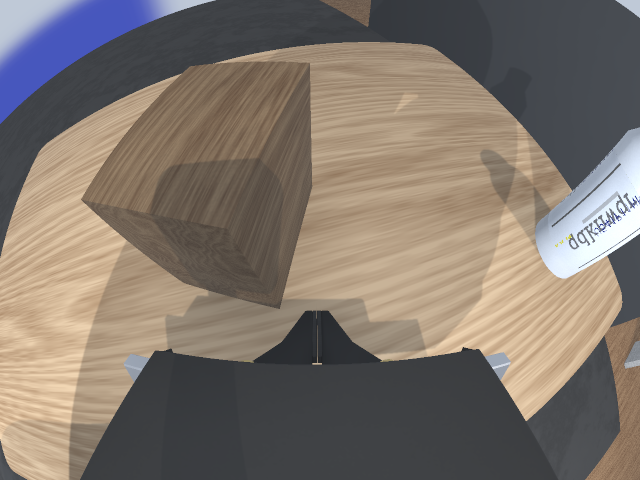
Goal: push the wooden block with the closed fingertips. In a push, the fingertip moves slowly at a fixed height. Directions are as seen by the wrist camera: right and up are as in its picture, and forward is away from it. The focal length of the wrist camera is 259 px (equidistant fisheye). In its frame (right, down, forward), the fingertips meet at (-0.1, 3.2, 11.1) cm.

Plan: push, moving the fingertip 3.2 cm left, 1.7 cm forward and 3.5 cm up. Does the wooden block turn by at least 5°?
Yes.
